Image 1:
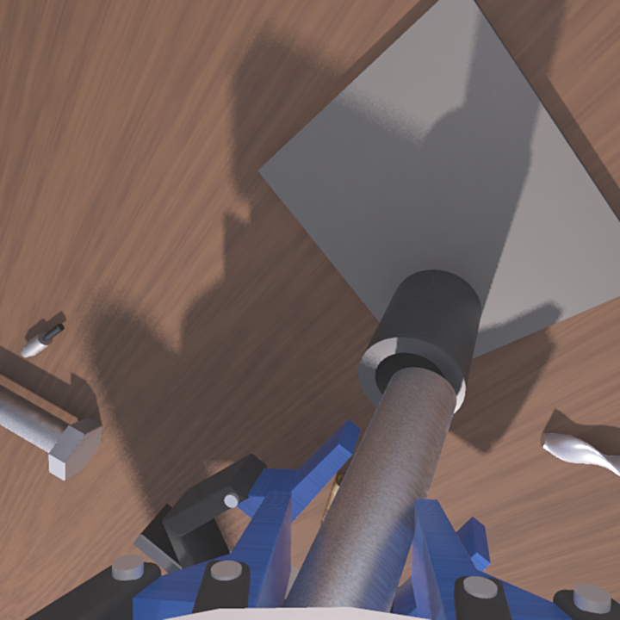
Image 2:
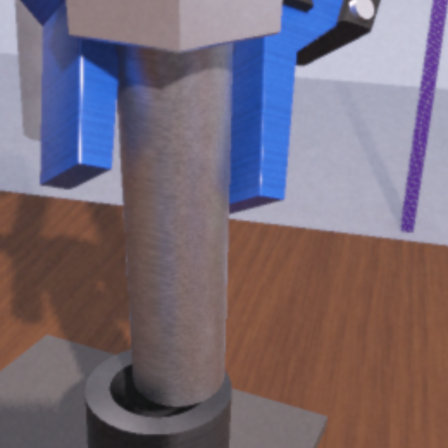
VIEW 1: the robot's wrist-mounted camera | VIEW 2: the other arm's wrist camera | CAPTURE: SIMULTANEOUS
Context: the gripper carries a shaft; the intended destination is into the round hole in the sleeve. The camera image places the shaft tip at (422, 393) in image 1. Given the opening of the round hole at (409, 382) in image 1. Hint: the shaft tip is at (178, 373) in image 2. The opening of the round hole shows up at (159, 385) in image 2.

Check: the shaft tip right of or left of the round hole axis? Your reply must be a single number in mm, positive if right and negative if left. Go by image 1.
4.1
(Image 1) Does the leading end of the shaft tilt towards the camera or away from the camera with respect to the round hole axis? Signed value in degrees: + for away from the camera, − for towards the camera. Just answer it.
-7
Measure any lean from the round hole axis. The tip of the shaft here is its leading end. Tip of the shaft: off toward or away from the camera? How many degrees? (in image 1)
Toward, 7°
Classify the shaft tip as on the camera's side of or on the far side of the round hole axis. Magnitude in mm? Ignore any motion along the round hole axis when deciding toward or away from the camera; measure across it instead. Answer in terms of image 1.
Far side, 0.2 mm
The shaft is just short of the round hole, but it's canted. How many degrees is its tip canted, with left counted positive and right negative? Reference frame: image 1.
-3°
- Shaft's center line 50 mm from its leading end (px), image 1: (355, 560)
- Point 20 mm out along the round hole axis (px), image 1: (392, 431)
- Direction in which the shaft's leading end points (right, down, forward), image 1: [0.43, -0.57, 0.70]
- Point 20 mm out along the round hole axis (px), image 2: (159, 299)
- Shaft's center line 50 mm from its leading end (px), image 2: (175, 148)
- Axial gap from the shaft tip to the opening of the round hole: 2.6 mm
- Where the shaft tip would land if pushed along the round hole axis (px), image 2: (178, 383)
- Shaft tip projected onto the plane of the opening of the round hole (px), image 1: (424, 387)
